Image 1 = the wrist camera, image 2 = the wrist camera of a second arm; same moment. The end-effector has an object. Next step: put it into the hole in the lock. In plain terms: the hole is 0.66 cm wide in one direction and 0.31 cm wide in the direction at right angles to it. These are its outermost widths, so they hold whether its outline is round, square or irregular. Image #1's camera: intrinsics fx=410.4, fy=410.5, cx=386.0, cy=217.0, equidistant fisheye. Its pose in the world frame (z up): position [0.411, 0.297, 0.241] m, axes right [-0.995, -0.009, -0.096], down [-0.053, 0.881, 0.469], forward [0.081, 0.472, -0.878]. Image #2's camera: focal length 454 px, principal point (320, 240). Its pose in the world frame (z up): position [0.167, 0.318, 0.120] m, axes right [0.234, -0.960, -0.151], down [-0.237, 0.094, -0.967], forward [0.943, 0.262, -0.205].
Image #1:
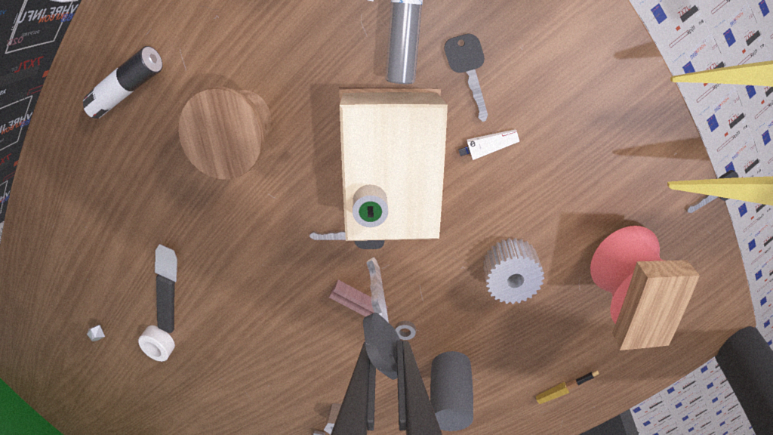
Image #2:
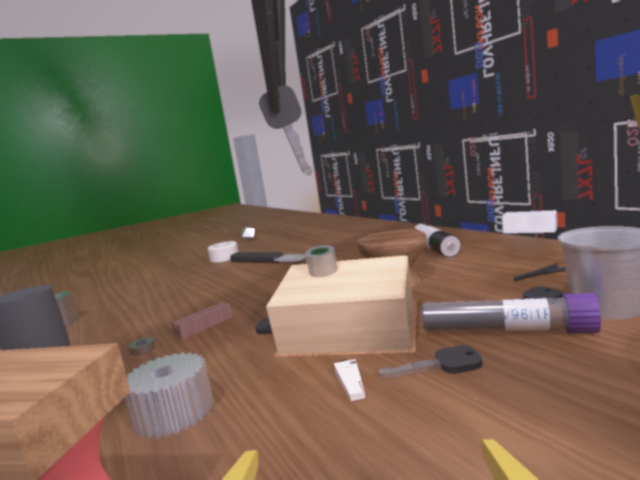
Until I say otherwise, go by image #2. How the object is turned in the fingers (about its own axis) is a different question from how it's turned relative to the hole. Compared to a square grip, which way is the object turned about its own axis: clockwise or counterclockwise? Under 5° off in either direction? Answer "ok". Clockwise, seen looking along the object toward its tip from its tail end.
Counterclockwise
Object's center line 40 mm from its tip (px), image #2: (282, 111)
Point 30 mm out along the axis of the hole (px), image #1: (371, 242)

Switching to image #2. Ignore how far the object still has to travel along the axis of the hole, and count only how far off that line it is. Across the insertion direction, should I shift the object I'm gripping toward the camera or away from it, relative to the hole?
I should shift it away from the camera.
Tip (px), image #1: (372, 259)
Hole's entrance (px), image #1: (370, 211)

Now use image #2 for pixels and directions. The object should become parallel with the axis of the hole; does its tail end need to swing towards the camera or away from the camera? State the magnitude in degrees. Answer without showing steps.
Away, 1°
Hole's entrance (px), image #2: (319, 251)
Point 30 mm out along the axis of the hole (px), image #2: (310, 206)
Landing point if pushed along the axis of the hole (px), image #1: (370, 206)
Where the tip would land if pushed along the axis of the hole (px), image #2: (324, 250)

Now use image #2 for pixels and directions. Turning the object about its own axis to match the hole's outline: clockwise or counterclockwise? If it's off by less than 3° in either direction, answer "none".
Clockwise

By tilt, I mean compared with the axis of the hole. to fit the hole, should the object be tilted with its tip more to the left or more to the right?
left
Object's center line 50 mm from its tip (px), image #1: (388, 365)
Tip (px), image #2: (309, 174)
